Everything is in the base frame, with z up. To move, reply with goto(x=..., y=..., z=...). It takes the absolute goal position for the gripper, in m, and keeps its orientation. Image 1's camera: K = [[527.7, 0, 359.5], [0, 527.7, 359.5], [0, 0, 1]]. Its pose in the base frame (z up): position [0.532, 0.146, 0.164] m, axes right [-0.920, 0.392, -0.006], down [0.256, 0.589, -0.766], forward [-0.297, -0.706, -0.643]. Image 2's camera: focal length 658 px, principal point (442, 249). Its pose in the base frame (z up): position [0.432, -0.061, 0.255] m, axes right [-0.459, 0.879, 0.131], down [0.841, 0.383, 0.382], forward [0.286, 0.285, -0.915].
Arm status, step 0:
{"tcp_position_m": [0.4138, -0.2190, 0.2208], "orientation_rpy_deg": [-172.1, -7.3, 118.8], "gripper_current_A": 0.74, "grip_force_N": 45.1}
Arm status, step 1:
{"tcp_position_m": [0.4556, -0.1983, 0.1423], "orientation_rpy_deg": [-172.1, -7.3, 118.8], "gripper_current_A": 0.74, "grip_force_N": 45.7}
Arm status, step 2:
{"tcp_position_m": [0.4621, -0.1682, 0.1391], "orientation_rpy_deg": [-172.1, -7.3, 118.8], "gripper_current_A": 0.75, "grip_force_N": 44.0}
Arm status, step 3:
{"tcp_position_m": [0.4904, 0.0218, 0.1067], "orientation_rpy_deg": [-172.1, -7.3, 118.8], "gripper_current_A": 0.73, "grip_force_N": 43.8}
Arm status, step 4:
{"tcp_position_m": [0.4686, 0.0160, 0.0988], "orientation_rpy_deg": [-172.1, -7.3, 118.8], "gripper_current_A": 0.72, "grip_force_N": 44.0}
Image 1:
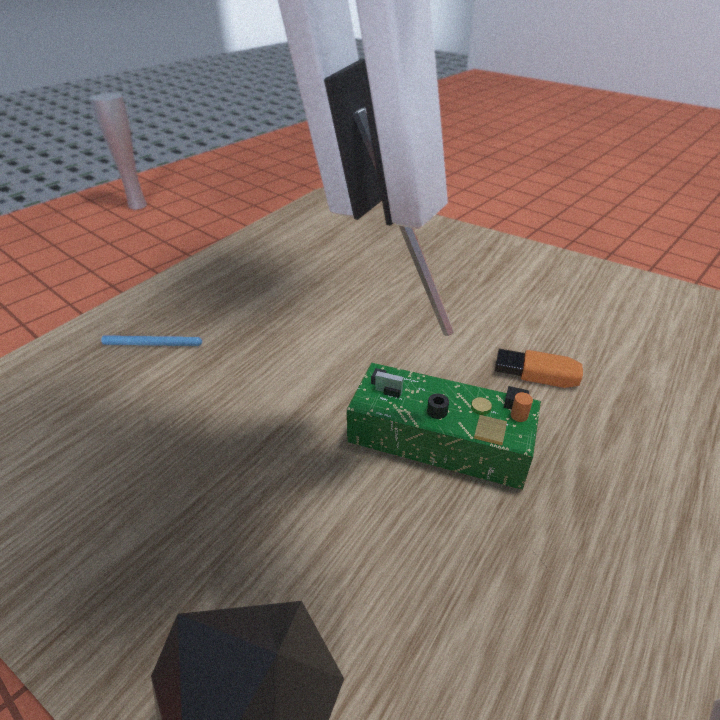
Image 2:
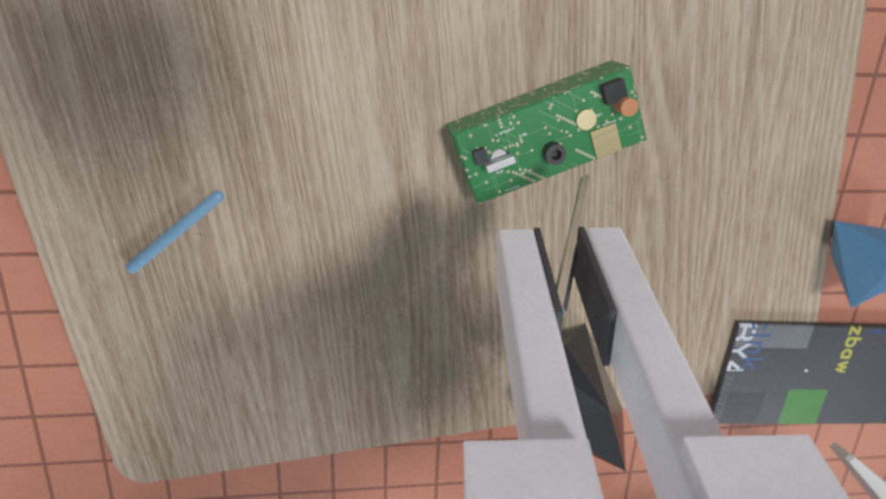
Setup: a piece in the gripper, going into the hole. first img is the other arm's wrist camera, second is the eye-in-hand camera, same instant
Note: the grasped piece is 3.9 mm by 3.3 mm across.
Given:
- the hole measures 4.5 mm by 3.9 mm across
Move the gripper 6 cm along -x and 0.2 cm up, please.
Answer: goto(x=0.4086, y=0.0160, z=0.1008)
